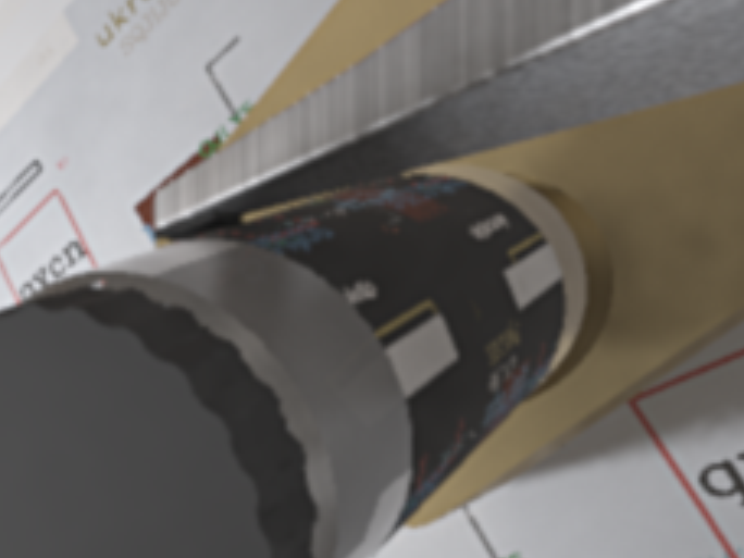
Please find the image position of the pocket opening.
(466, 295)
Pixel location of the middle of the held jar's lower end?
(434, 294)
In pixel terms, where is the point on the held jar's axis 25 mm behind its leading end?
(396, 317)
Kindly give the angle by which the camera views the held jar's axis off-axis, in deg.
20
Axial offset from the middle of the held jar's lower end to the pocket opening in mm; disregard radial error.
Unclear from this far: roughly 11 to 39 mm. A closer look would help.
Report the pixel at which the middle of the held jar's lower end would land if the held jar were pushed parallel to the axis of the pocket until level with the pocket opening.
(469, 295)
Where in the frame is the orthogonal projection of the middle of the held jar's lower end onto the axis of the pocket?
(432, 294)
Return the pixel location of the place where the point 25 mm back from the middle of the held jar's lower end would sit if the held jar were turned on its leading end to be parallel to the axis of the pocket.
(396, 294)
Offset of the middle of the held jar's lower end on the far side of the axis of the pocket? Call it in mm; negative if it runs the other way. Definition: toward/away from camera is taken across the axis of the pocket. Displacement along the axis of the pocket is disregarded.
-0.5
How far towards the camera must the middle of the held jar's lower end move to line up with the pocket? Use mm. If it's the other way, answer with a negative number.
-0.5
